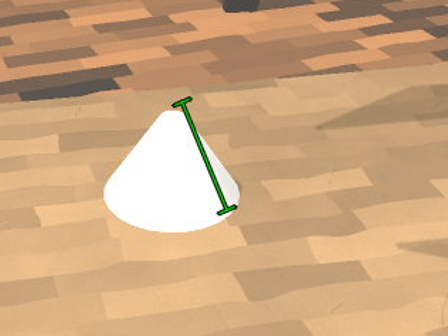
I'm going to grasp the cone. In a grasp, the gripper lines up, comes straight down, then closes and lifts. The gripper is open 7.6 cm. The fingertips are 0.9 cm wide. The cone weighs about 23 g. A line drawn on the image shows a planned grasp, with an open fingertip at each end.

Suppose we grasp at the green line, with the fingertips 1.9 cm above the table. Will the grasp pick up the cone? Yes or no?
No
